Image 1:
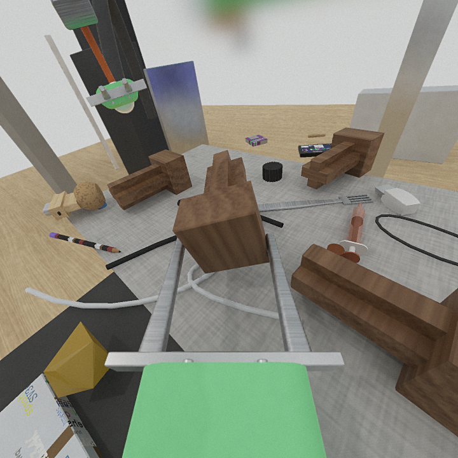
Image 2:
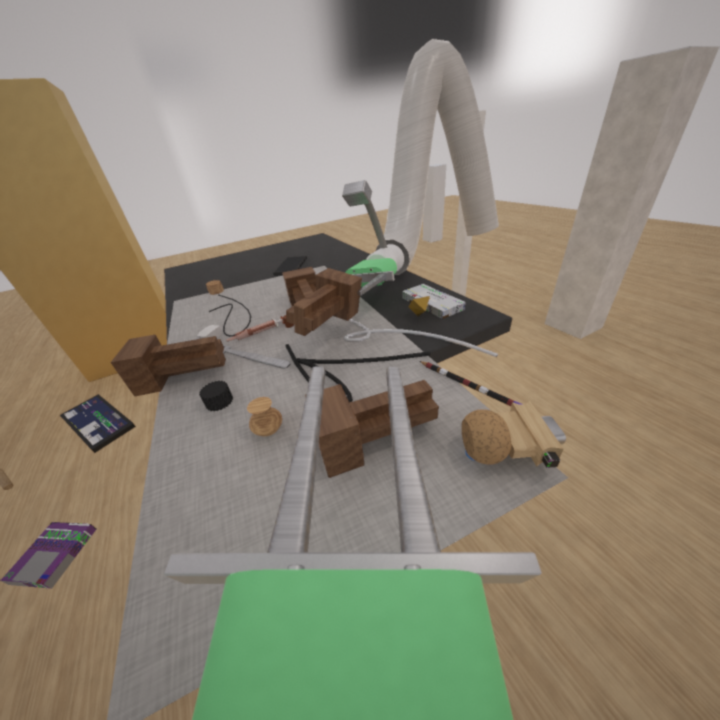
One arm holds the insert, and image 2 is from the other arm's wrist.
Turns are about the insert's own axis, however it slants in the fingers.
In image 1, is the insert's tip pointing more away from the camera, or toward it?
away
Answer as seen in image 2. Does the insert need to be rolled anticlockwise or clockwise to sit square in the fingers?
anticlockwise
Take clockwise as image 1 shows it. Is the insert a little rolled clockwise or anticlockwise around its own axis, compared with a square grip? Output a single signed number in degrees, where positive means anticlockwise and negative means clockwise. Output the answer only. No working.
18
